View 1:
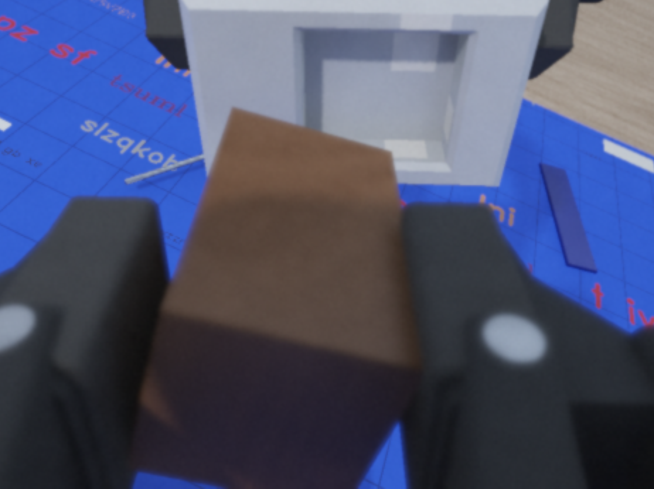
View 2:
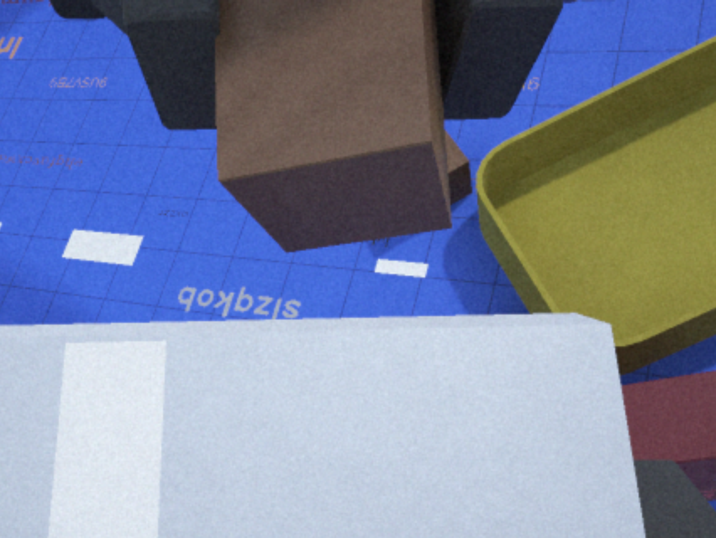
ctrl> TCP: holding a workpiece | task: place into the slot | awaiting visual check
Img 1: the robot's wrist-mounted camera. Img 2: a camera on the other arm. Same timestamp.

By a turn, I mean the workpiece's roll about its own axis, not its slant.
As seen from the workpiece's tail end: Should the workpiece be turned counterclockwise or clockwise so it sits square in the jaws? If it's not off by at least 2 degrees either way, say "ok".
counterclockwise
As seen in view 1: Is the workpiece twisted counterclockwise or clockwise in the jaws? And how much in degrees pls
17 degrees clockwise
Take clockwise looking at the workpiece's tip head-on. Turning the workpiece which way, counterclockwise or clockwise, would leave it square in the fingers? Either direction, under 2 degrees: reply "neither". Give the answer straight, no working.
clockwise
